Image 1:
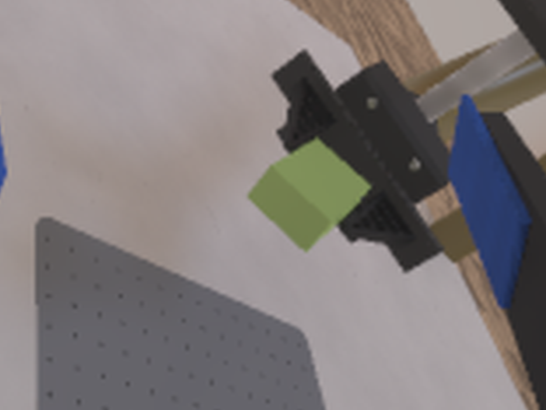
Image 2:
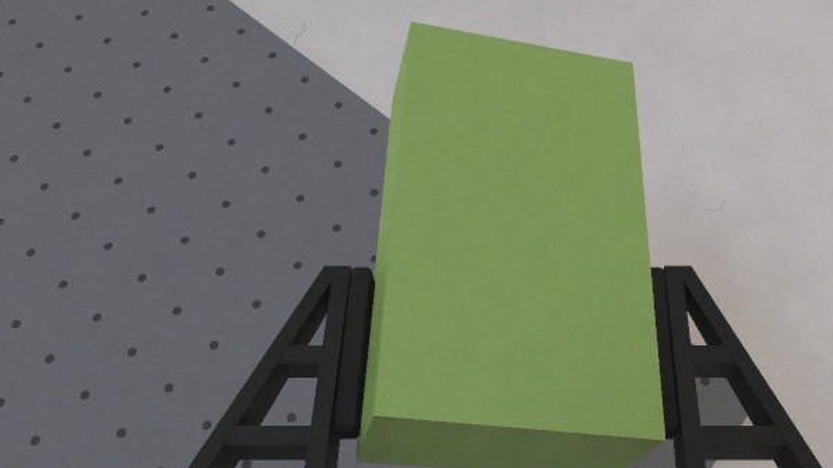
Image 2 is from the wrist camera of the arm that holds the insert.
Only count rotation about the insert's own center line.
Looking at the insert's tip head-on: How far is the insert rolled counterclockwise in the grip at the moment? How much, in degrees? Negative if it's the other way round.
+15
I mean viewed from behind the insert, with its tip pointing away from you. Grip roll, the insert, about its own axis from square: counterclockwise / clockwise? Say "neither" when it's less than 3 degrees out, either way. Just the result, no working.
clockwise
